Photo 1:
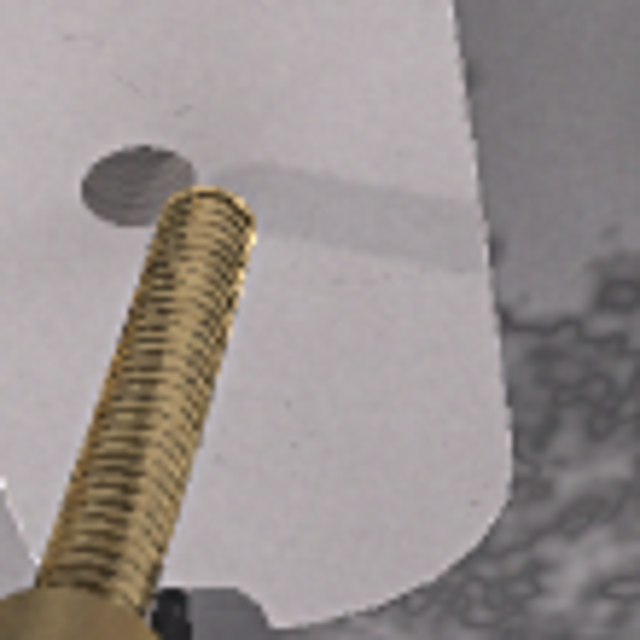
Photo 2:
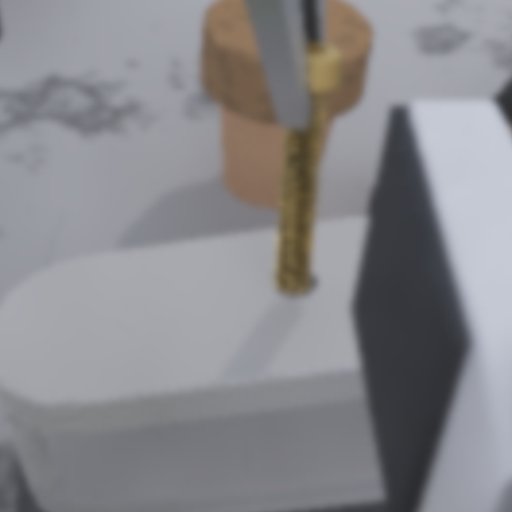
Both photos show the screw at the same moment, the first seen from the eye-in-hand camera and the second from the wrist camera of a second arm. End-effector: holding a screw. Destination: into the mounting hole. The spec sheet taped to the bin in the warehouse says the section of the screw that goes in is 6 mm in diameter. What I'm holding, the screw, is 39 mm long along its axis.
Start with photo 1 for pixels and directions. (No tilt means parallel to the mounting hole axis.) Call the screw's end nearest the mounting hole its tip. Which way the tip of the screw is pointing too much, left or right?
It points too much to the right.
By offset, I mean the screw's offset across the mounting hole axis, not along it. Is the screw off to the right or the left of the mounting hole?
It's off to the right.
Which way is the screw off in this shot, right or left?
It's off to the right.
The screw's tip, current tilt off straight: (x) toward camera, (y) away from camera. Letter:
y
